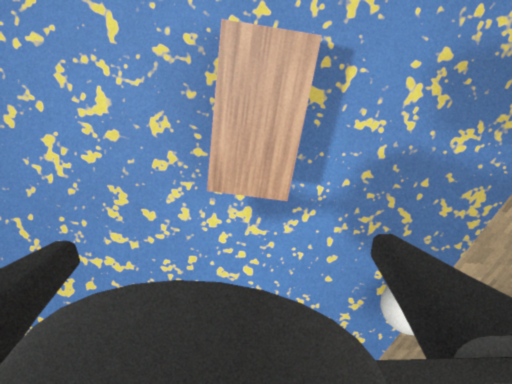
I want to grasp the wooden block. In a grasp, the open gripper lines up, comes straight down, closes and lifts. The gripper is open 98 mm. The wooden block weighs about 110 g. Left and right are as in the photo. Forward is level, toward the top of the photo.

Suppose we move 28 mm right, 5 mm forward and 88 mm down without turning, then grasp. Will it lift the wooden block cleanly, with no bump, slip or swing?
Yes.

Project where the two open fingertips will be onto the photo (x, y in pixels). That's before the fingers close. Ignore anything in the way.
(201, 156) and (367, 153)
